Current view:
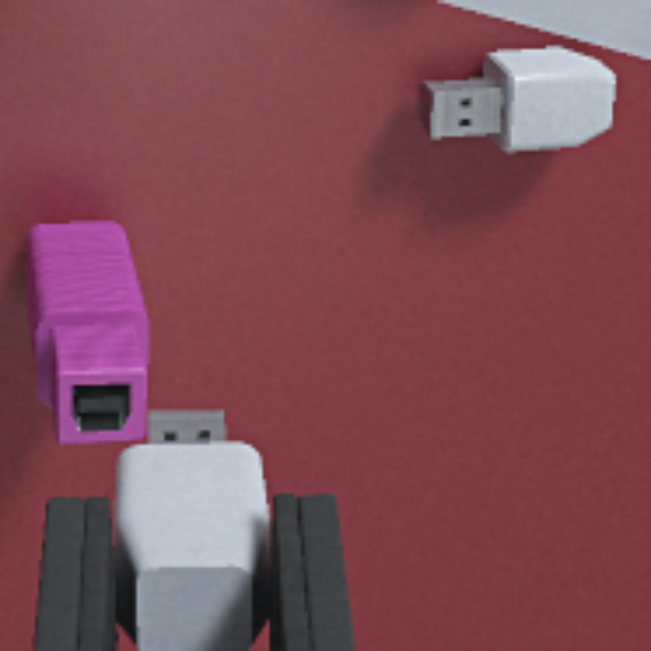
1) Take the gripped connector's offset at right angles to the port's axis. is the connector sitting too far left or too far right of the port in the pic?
too far right
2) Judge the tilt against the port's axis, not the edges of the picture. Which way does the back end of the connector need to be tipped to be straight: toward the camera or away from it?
The back end needs to be tipped away from the camera.
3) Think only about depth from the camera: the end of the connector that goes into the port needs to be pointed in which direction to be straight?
Toward the camera
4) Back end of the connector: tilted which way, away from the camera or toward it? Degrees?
Toward the camera, 7°
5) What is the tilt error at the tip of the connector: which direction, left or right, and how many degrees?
Right, 6°
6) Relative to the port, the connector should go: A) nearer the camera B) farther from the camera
B
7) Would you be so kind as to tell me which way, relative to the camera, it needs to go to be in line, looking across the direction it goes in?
Away from the camera
